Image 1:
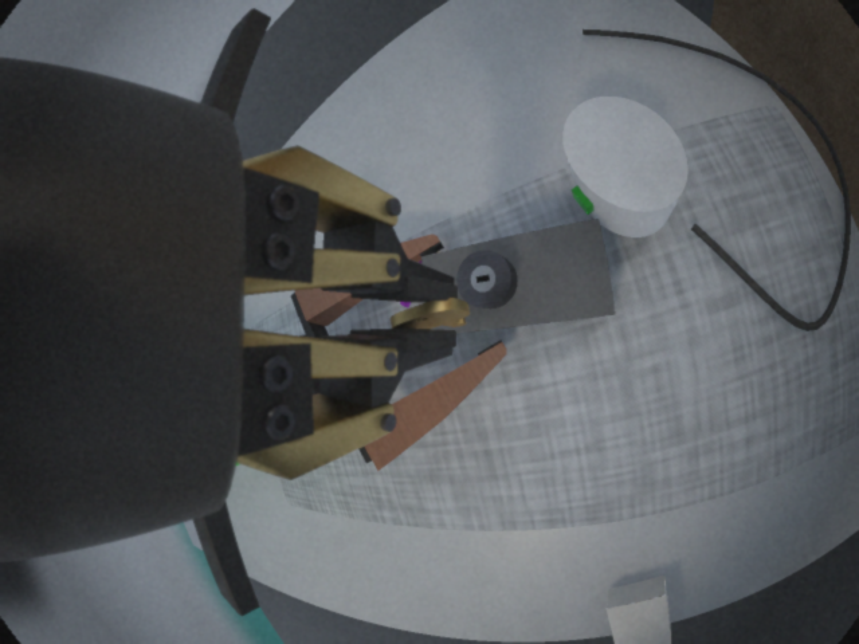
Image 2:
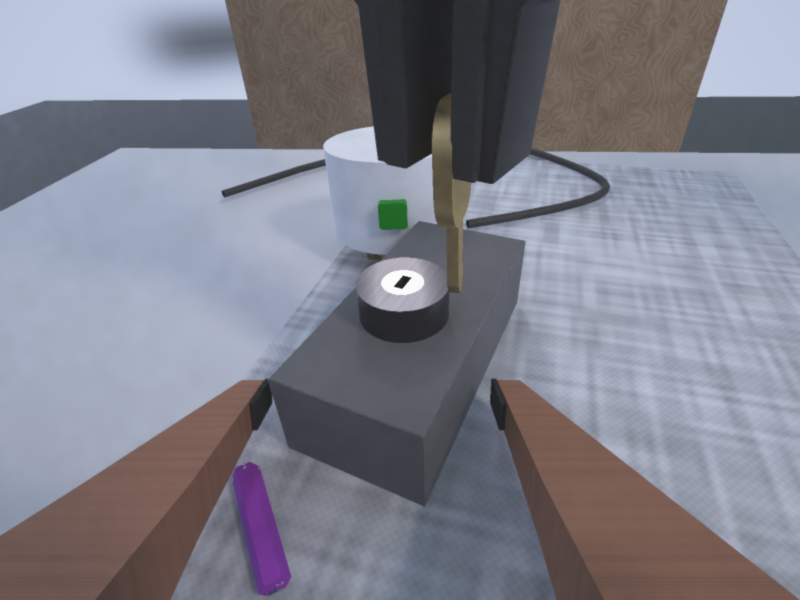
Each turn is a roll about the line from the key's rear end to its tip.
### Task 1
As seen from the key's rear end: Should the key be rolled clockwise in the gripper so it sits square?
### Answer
yes
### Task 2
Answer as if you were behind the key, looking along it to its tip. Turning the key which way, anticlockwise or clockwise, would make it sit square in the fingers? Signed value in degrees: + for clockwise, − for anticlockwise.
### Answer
18.1
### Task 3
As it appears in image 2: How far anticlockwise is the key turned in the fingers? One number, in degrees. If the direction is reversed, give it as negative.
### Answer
18.1
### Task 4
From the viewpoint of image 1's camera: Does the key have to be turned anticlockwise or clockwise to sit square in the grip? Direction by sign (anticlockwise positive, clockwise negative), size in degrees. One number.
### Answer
-18.1
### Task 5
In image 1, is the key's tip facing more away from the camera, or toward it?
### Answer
away
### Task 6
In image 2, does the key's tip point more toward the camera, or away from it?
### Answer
away
